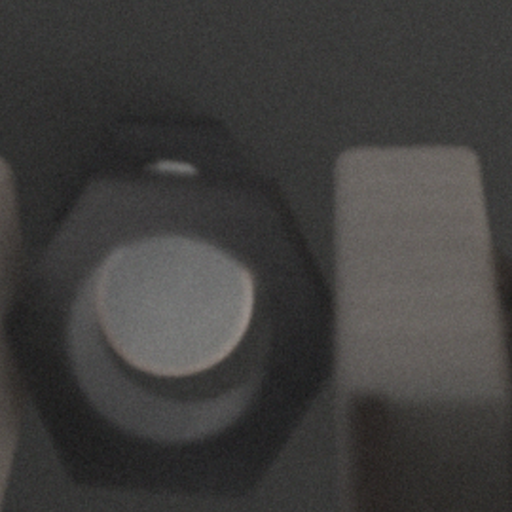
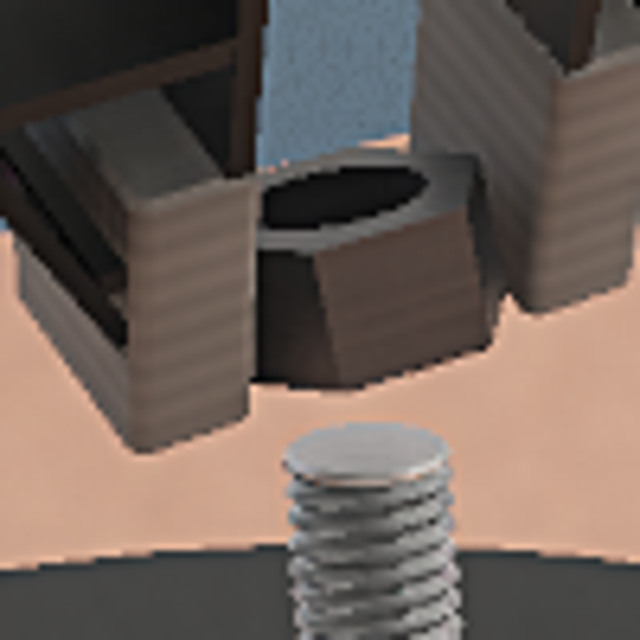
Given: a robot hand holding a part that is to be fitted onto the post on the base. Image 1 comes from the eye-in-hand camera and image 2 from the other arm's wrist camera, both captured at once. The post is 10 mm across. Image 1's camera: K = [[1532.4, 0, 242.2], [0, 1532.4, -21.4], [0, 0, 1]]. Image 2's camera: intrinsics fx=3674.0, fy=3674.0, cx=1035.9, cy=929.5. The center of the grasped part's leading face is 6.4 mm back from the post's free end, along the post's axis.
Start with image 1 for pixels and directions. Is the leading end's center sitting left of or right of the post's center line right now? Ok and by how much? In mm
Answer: 0.6 mm right
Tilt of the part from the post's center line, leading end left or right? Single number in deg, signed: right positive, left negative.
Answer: 8
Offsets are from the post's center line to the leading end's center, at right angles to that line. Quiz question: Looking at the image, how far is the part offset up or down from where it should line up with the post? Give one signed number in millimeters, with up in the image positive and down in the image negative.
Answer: +0.6 mm
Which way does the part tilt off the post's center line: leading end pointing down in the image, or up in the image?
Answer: Down
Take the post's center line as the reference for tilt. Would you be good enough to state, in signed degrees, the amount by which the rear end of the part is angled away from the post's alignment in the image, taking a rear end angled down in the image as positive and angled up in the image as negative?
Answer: -2°
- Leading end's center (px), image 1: [187, 309]
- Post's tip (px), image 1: [174, 298]
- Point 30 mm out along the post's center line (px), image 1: [191, 440]
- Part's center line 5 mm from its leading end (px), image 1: [177, 326]
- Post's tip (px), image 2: [367, 447]
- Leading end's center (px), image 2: [364, 337]
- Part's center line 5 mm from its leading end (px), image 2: [346, 255]
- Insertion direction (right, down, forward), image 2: [-0.02, 0.89, 0.45]
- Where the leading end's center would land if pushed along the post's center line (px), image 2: [371, 442]
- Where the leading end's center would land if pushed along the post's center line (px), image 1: [184, 288]
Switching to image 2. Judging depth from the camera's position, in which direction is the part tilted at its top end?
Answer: Toward the camera's position
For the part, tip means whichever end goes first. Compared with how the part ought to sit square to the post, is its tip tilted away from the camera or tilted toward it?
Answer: Away from the camera
